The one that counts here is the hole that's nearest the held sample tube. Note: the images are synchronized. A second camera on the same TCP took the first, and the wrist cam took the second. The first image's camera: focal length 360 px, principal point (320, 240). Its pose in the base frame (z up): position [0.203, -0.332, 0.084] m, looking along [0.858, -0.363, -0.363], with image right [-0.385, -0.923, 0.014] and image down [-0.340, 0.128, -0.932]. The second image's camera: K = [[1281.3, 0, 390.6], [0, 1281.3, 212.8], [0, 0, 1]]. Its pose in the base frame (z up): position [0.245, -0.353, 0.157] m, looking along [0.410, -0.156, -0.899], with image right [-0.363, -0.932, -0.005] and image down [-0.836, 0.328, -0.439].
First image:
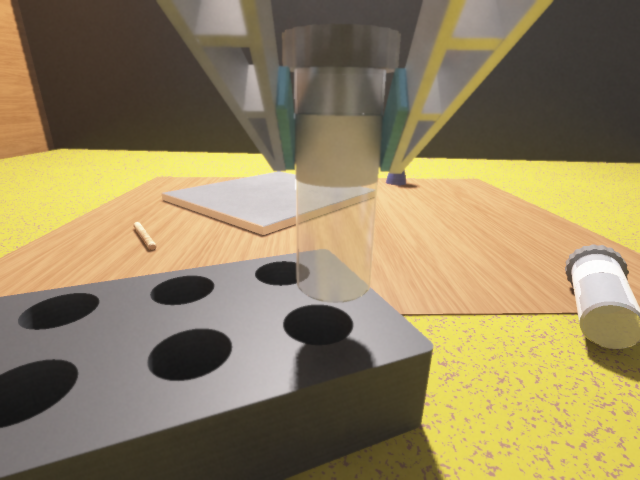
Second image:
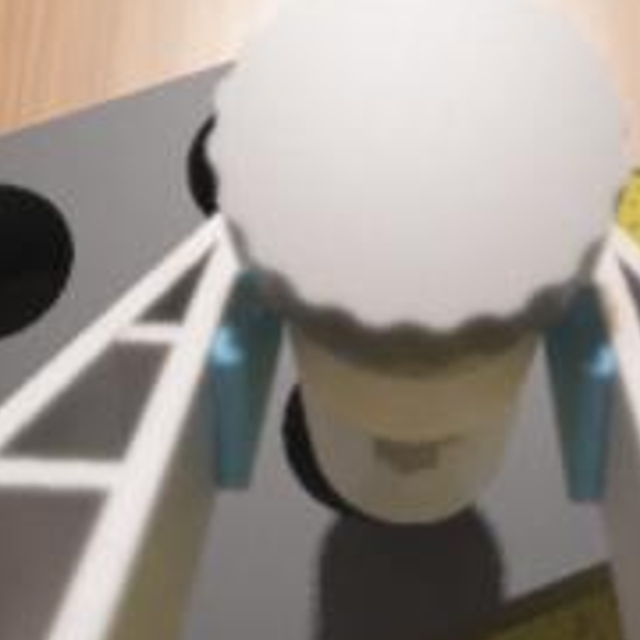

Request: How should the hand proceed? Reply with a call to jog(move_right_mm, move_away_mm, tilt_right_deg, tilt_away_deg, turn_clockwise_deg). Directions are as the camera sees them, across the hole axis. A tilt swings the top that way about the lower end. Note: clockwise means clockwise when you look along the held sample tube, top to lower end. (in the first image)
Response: jog(-3.8, 4.0, 0, 0, 0)
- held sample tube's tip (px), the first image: (333, 285)
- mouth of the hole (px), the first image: (318, 323)
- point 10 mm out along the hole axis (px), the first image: (318, 291)
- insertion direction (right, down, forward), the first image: [-0.01, 0.93, 0.36]
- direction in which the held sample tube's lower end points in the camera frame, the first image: [-0.01, 0.93, 0.36]
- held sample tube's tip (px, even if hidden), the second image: (410, 426)
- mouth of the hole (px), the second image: (374, 426)
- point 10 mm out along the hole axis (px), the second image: (372, 397)
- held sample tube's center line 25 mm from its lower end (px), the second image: (413, 332)
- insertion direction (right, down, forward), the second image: [0.00, 0.44, 0.90]
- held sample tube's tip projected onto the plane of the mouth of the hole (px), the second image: (409, 465)
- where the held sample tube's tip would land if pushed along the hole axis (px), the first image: (332, 331)
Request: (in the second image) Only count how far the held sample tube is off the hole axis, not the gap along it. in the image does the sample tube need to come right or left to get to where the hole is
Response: left
